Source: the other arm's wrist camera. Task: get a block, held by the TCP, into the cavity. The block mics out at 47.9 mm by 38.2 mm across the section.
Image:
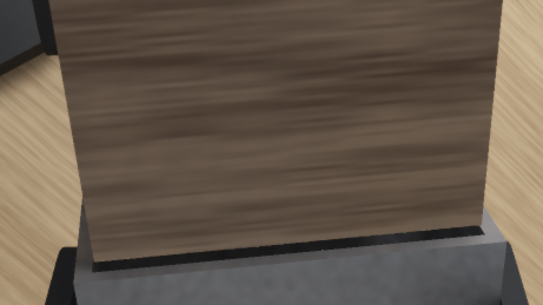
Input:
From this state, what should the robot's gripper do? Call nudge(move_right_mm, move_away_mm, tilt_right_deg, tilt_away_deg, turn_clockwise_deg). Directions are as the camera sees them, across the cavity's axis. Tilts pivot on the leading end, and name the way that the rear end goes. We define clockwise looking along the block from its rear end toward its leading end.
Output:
nudge(0.0, 0.0, 0, 0, 0)
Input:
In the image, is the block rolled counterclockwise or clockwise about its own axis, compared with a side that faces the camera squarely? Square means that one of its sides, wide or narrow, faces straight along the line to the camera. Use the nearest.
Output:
counterclockwise
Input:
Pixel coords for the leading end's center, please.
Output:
[272, 175]
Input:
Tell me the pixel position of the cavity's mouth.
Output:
[272, 182]
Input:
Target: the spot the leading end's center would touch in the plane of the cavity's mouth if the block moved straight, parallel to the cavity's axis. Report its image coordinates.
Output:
[272, 182]
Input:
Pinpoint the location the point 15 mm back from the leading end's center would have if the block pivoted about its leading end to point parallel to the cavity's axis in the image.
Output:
[267, 70]
